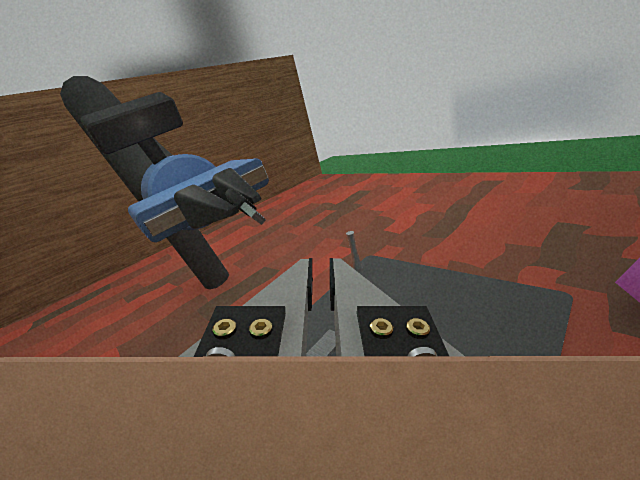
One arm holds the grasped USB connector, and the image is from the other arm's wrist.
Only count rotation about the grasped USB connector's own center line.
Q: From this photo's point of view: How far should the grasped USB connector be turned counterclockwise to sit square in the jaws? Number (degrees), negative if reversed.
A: -29

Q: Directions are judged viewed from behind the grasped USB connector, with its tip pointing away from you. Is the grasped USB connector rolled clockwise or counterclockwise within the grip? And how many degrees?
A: 29° clockwise
